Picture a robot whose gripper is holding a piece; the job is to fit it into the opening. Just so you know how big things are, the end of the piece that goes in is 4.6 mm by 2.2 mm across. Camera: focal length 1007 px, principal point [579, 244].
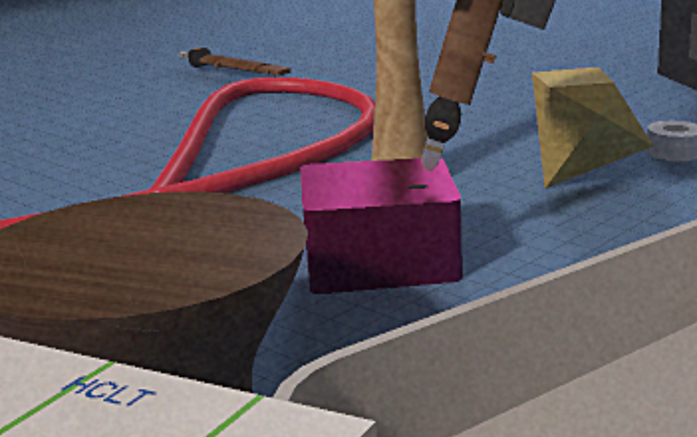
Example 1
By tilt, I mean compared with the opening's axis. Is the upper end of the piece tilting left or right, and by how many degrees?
Right, 18 degrees
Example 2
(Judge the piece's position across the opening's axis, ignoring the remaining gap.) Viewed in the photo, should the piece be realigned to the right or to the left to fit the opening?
Left
